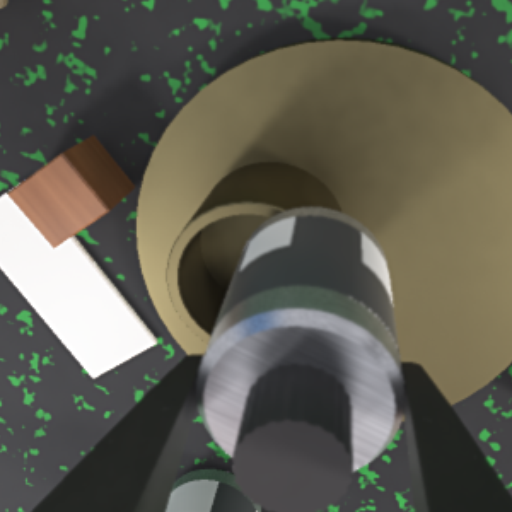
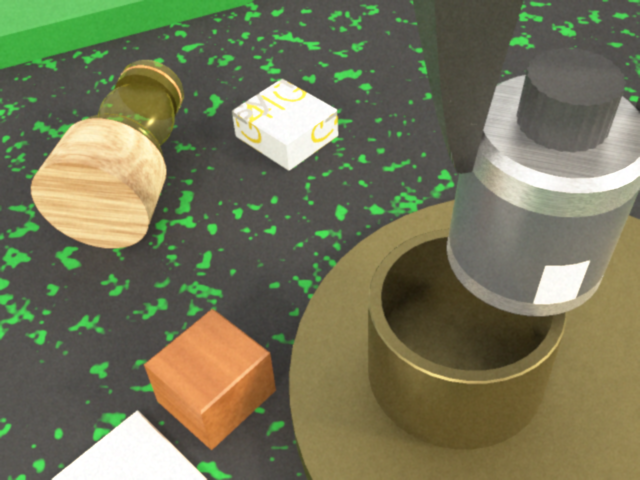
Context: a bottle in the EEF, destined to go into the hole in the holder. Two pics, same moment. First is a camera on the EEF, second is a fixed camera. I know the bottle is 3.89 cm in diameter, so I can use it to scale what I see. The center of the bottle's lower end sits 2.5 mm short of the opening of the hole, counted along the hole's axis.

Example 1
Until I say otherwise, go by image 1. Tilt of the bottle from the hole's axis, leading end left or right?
Left
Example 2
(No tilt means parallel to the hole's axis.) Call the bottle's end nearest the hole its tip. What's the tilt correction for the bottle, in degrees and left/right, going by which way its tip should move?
2.3° right
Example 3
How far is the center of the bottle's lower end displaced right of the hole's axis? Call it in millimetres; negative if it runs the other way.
14.8
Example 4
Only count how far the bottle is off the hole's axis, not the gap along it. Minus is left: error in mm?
14.8 mm
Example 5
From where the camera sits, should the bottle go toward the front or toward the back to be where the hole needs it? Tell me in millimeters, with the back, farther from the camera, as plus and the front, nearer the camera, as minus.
+10.9 mm
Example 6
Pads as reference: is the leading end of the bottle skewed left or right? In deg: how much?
0.0°
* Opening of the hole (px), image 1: [252, 285]
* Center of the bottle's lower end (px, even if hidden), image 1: [313, 271]
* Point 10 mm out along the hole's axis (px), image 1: [244, 307]
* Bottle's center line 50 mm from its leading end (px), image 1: [296, 433]
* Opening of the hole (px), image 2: [466, 298]
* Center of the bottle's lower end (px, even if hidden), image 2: [522, 259]
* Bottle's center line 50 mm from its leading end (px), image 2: [568, 101]
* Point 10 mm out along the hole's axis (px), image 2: [470, 272]
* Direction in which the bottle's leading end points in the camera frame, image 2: [0.00, 0.67, 0.74]
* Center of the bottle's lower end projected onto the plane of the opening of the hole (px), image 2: [521, 265]
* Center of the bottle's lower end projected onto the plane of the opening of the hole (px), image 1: [314, 265]
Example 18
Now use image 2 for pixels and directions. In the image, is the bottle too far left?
No
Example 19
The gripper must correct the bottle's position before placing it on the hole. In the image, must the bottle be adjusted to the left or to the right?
To the left
